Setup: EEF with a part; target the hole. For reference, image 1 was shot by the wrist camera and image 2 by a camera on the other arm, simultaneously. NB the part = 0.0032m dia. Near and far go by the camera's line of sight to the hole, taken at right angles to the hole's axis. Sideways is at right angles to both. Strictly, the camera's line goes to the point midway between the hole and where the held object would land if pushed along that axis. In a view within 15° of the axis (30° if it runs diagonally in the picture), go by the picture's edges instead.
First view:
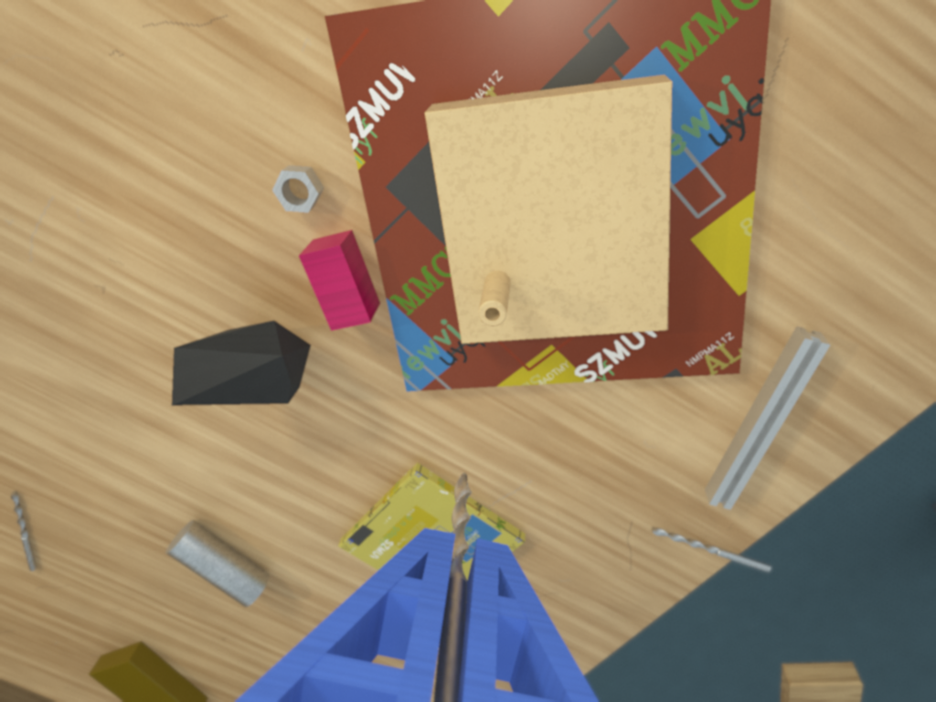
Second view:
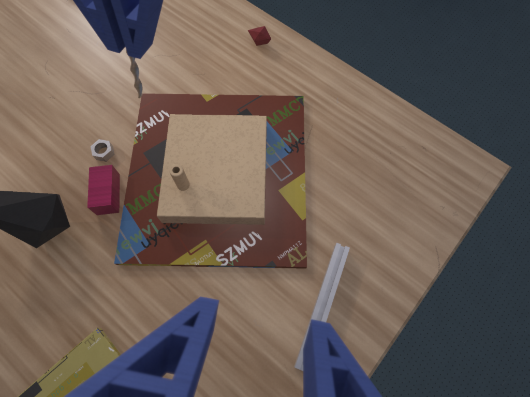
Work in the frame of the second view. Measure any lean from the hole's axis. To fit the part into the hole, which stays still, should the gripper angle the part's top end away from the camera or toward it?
Angle the top end 6.5 degrees toward the camera.
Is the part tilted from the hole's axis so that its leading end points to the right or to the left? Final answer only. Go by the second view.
left
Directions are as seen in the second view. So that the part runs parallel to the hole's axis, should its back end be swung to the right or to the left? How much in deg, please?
10.1 degrees left
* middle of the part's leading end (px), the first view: (463, 480)
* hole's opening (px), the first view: (492, 314)
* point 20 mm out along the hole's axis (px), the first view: (486, 350)
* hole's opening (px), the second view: (176, 169)
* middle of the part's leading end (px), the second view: (140, 95)
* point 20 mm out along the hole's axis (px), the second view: (167, 153)
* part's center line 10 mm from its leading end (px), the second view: (136, 76)
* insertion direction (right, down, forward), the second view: [0.00, 0.37, 0.93]
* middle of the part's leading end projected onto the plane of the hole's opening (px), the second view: (176, 169)
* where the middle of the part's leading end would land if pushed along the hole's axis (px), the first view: (492, 312)
